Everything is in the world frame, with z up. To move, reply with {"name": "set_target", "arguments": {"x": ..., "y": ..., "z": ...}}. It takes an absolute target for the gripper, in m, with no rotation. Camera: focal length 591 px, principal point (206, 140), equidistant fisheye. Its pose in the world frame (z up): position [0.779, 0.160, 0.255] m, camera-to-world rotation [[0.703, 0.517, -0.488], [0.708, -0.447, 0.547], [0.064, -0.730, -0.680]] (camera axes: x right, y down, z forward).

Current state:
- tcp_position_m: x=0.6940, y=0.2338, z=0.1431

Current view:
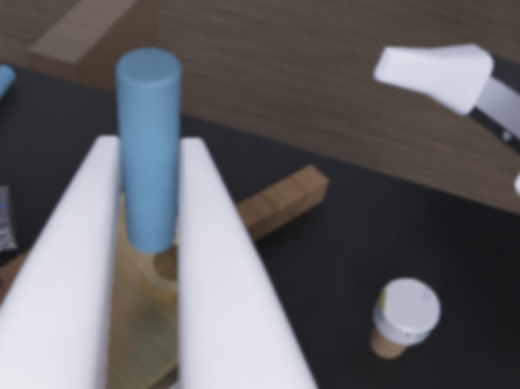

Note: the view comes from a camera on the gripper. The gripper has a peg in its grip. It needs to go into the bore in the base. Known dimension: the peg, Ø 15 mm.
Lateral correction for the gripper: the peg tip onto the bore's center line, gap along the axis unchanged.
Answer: {"name": "set_target", "arguments": {"x": 0.6973, "y": 0.2413, "z": 0.1431}}
